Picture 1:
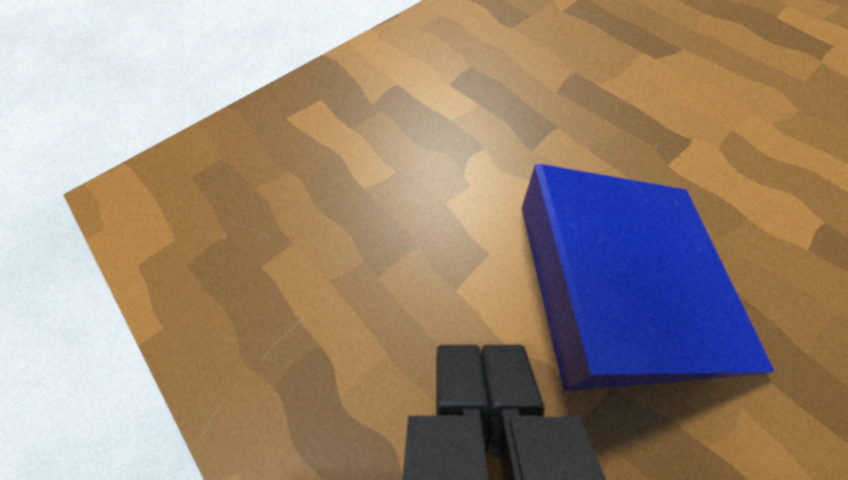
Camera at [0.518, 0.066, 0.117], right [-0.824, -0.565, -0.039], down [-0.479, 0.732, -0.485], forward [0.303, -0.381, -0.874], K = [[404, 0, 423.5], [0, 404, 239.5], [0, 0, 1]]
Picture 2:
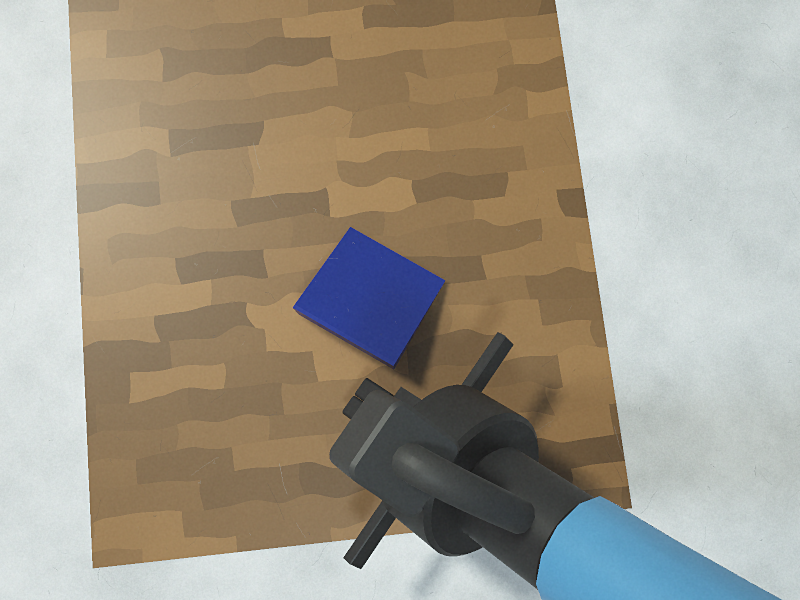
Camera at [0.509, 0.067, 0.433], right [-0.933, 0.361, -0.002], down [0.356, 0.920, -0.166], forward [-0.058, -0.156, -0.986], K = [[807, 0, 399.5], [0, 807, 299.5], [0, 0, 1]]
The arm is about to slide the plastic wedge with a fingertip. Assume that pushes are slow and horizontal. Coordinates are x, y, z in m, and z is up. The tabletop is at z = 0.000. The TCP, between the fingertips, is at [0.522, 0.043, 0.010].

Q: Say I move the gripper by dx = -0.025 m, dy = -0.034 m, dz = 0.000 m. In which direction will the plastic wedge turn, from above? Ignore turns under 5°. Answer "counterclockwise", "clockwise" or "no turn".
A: counterclockwise
